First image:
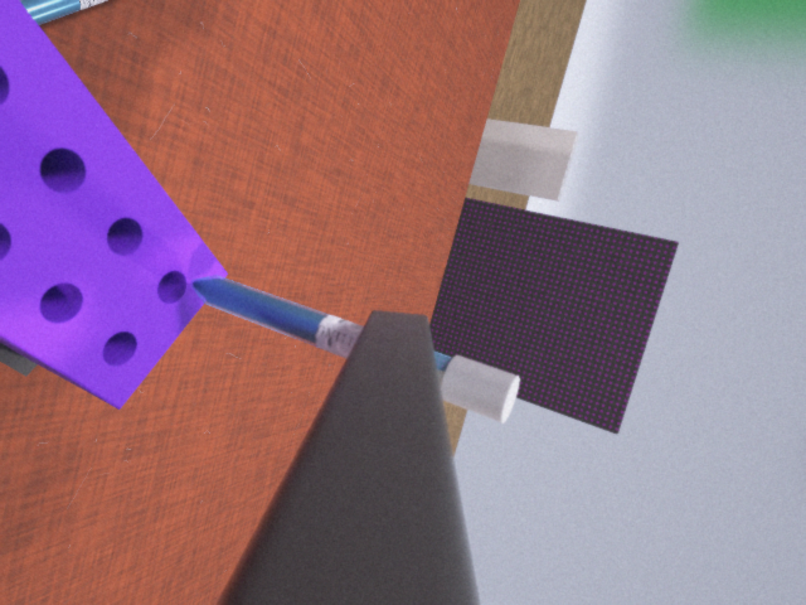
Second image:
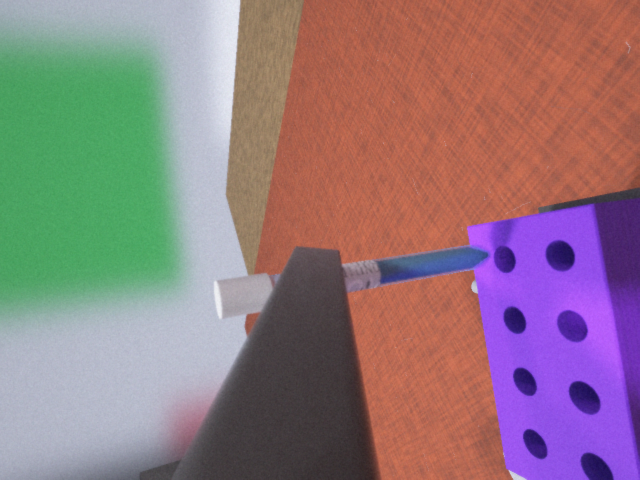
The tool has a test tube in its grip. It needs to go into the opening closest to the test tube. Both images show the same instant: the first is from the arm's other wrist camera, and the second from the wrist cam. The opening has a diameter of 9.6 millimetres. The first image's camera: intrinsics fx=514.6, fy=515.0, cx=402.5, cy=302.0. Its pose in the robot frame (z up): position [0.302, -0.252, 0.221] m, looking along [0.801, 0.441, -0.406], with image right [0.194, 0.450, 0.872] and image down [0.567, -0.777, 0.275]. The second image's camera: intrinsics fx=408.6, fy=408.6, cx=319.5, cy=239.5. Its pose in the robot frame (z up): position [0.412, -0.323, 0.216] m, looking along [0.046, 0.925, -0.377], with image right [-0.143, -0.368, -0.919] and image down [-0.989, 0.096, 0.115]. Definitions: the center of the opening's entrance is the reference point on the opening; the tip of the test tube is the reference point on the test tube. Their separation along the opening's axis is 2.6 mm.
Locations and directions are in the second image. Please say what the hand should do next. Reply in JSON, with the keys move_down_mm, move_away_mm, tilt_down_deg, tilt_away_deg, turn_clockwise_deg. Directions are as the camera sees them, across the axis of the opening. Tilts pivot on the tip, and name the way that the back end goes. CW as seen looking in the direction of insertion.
{"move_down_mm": 2.7, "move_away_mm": -4.2, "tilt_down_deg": 0, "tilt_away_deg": 0, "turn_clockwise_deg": 0}

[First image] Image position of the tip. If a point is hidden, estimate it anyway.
[193, 283]

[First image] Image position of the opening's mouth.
[172, 287]

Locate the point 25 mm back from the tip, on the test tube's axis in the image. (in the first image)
[259, 307]

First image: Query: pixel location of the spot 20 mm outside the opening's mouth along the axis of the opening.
[224, 307]

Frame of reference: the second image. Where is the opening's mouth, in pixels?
[504, 259]

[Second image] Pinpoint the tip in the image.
[488, 254]

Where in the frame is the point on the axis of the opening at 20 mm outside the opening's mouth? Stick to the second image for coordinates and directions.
[458, 267]

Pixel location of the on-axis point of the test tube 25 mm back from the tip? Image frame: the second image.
[430, 264]

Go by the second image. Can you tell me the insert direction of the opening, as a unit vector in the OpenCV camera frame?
[0.92, -0.12, 0.38]

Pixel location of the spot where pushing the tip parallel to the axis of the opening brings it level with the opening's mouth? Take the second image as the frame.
[493, 253]

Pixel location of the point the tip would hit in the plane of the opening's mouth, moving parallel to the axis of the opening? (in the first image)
[186, 280]
